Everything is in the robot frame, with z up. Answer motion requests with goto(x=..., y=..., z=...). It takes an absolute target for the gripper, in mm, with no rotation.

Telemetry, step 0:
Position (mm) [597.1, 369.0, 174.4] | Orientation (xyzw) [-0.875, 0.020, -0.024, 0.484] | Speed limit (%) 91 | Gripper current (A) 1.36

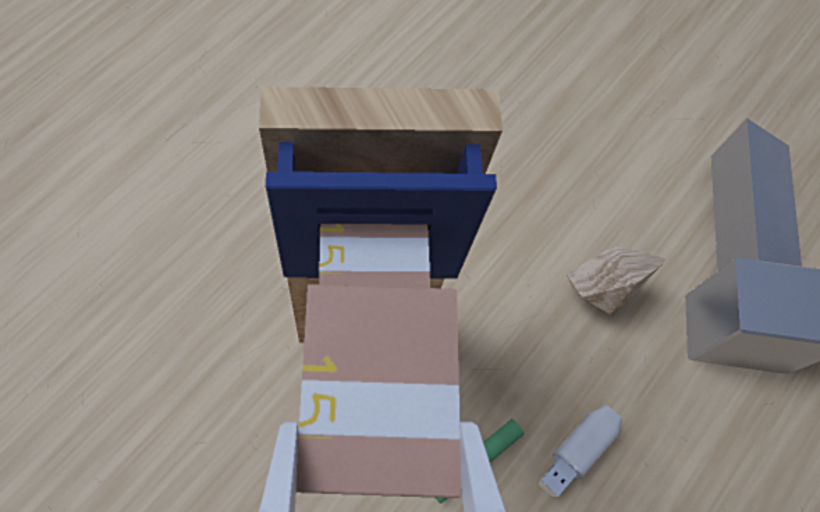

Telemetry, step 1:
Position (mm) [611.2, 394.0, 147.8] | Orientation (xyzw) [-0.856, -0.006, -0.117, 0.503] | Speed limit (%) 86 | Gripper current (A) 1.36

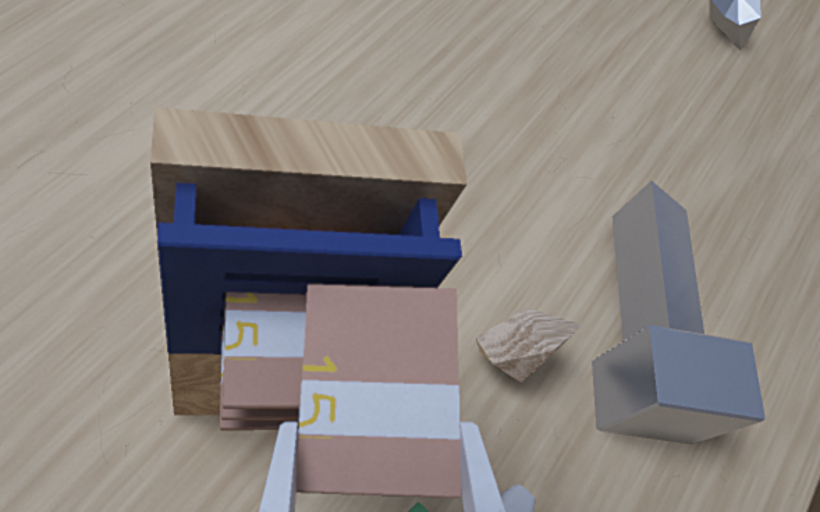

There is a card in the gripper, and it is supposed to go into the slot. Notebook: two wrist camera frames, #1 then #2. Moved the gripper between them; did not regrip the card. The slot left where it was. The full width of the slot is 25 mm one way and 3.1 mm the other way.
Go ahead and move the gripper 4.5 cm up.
goto(x=611.2, y=394.0, z=192.8)
